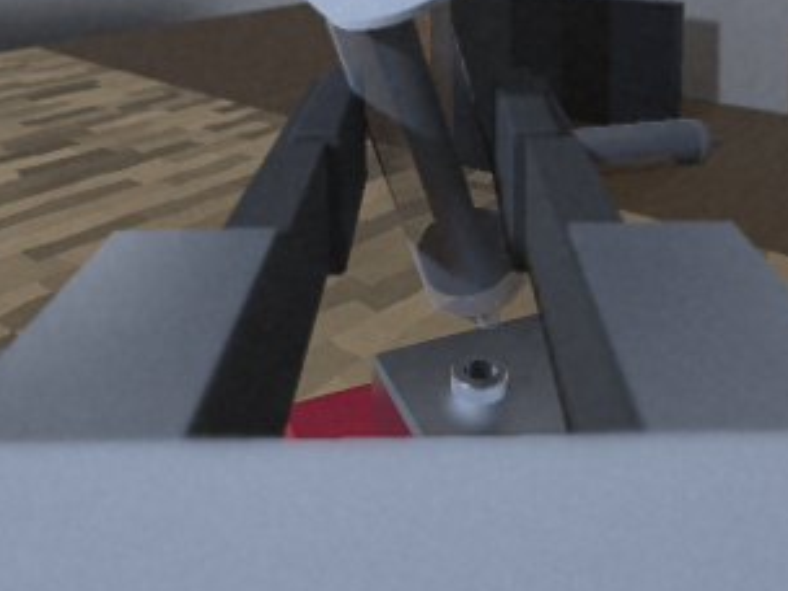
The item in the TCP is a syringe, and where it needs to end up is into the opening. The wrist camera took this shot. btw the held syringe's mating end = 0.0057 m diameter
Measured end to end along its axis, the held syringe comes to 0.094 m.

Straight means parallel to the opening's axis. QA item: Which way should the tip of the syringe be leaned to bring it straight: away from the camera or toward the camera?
The tip should be leaned 14.7° toward the camera.

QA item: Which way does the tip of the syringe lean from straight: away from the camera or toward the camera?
The tip leans 14.7° away from the camera.

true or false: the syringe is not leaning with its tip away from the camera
false

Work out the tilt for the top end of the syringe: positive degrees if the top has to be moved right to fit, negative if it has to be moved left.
+14.2°

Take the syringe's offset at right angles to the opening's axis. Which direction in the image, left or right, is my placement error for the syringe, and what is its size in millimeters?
Right, 2.2 mm

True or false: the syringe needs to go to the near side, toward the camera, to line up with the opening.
True

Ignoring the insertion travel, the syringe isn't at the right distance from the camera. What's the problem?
It's too far from the camera.

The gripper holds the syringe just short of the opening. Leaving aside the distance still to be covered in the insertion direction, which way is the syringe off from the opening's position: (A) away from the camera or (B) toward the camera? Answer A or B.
A
